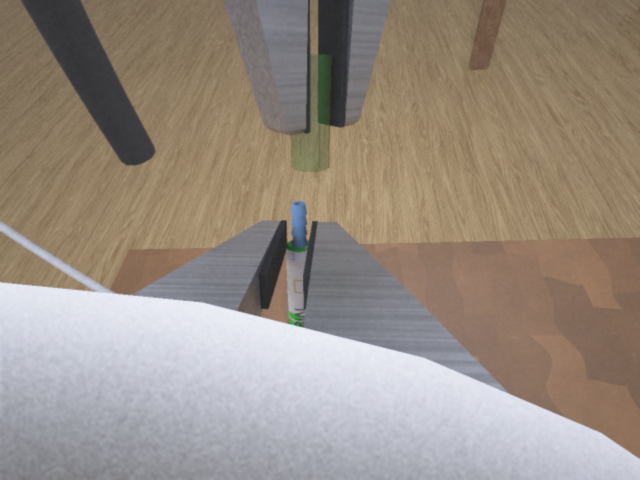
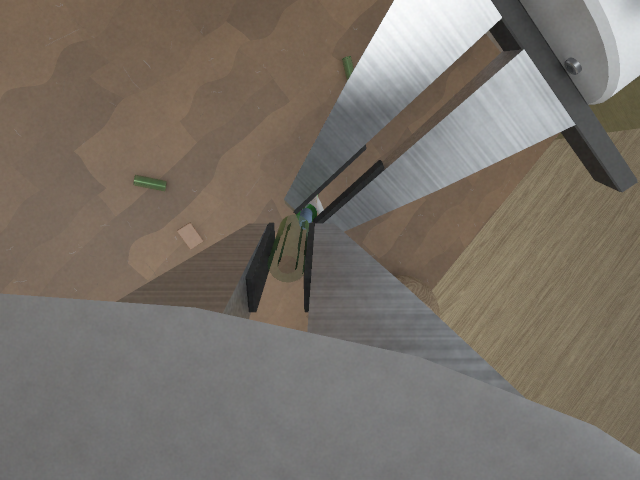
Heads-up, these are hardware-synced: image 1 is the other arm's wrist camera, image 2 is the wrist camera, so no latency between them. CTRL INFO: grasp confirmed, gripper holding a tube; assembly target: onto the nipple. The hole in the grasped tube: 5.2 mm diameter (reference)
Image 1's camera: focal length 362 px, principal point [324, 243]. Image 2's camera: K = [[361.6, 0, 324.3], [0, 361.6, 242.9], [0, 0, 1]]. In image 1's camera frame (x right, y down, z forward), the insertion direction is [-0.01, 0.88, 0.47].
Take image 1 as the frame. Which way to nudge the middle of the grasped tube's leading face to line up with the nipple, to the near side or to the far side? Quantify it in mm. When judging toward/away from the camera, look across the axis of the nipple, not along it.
0.2 mm to the near side
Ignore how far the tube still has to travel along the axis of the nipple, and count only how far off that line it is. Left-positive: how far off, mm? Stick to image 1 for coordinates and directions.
-3.4 mm
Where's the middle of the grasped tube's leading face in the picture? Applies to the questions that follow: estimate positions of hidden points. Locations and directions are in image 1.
[310, 167]
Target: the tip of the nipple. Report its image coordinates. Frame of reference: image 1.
[298, 203]
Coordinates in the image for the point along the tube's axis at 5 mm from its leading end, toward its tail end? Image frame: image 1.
[310, 148]
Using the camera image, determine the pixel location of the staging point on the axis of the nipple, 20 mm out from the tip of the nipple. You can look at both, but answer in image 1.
[297, 132]
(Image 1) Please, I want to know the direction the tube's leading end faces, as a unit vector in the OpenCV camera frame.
[-0.01, 0.88, 0.47]
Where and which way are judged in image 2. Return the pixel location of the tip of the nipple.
[304, 224]
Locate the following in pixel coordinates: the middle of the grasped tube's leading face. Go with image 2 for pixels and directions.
[294, 229]
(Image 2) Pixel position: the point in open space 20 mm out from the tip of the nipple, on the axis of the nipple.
[301, 245]
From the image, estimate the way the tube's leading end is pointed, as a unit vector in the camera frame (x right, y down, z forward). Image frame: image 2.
[-0.01, -0.37, 0.93]
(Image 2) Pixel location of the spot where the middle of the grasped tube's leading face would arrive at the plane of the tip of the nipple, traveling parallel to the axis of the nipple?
[297, 219]
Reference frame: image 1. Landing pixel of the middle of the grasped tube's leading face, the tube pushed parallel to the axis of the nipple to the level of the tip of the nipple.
[310, 203]
